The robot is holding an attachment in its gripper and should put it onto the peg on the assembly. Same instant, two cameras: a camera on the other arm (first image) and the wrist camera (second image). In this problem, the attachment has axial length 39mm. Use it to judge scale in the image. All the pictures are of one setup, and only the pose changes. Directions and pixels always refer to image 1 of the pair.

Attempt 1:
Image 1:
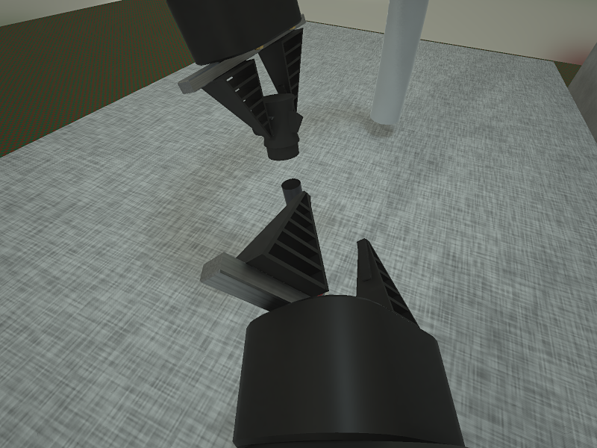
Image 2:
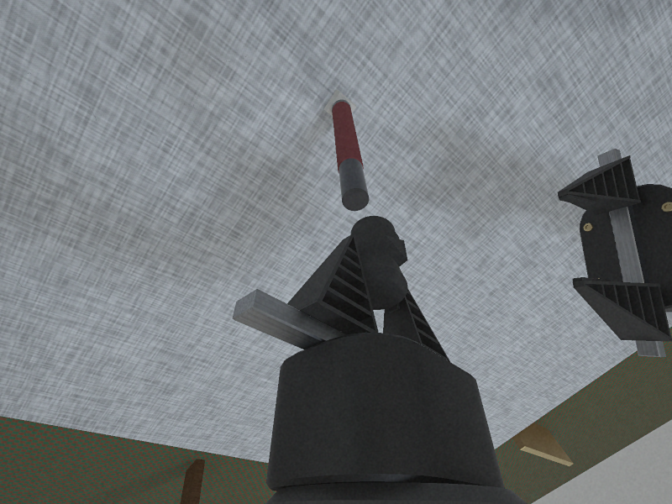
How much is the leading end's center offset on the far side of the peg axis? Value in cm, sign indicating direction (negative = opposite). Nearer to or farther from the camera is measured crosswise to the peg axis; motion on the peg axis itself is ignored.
-0.6

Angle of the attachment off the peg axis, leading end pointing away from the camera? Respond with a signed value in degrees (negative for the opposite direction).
-6.5

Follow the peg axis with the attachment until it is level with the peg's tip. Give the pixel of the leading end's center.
x=291, y=188

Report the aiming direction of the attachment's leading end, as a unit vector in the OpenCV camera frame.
[0.12, 0.84, 0.53]

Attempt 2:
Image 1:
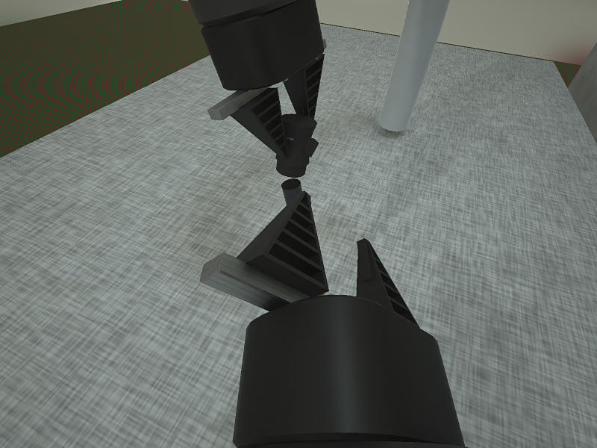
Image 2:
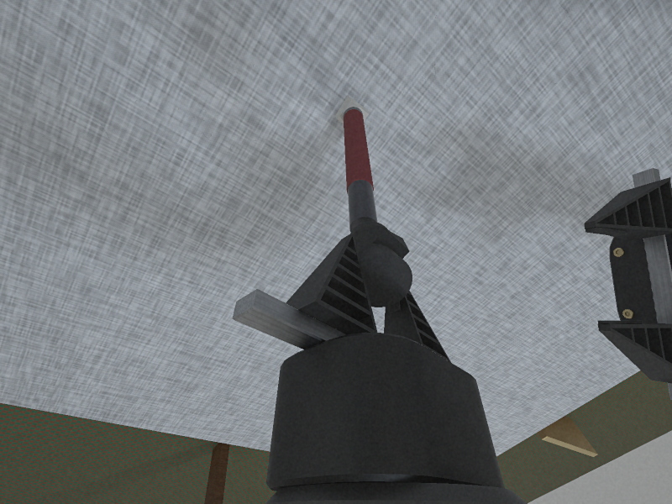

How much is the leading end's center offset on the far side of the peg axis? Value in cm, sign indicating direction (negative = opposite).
-0.2

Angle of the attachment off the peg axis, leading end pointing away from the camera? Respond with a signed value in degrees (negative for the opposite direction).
-1.2

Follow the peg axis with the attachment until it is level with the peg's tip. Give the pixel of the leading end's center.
x=293, y=184

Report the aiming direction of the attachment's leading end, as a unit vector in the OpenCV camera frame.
[-0.17, 0.81, 0.57]
